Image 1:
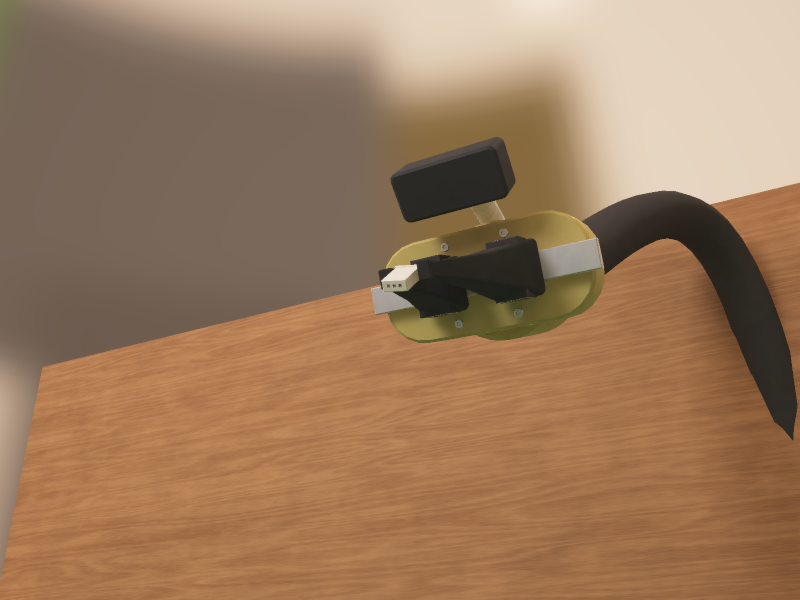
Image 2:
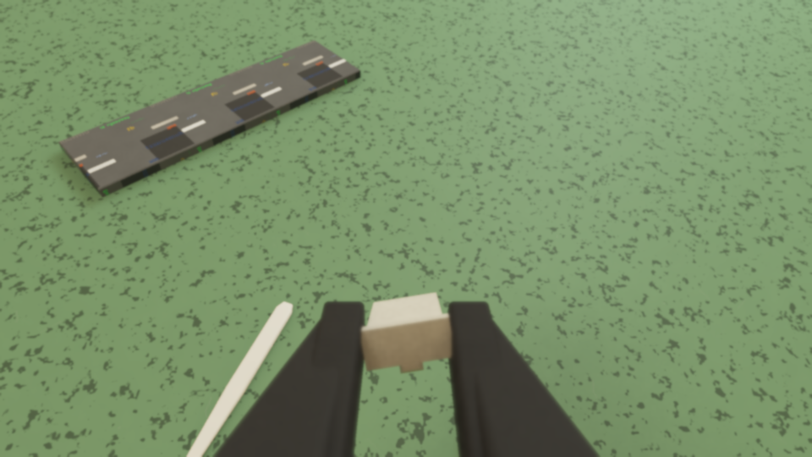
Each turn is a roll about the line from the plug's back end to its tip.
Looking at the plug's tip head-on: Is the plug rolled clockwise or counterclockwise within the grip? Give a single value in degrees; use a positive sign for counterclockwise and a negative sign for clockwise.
-9

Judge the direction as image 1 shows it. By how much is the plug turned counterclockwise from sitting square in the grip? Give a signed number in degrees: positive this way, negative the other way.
-9

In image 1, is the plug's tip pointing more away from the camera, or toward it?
toward

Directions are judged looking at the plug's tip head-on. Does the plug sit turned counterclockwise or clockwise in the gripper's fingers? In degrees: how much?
clockwise, 9°
